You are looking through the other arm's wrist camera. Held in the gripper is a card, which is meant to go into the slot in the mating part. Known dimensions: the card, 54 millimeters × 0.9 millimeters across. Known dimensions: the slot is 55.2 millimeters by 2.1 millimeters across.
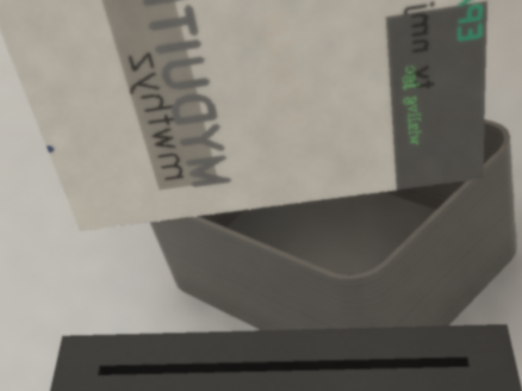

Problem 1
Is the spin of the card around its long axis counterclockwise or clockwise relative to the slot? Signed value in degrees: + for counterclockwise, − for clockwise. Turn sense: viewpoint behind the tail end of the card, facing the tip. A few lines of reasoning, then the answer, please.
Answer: Across its tip, its midline runs from (90, 228) to (471, 178)
Matched to the slot, that would run from (90, 228) to (471, 178)
So it's rolled about 0°
Answer: 0

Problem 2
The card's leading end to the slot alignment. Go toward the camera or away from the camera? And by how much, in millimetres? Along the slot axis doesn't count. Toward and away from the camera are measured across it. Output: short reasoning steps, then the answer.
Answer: Tip at (275, 204), slot at (281, 366)
Gap along the axis ≈ 24.7 mm
Pushed straight in, it lands at (280, 338)
Its miss has a component of 27.2 px away from the camera
Scale that way ≈ 4.67 px/mm
Offset = 27.2 / 4.67 = 5.8 mm
Answer: Toward, 5.8 mm

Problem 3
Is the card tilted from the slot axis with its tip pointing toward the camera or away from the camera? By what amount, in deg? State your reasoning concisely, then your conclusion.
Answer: Tip at (275, 204)
20 mm back along its center line: (249, 66)
If it were straight, that would be at (268, 61)
The difference has a component of 2.5 px toward the camera
At about 4.31 px/mm, that's 2.5 / 4.31 = 0.6 mm
Its tail end leans asin(0.6 / 20) = 2° that way, so its tip points away from the camera
Answer: Away, 2 degrees

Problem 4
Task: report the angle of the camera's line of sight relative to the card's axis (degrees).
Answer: 53 degrees

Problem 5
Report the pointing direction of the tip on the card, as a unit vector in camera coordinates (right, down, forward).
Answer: [0.18, 0.62, 0.77]

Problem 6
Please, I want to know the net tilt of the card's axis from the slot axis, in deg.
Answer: 7 degrees
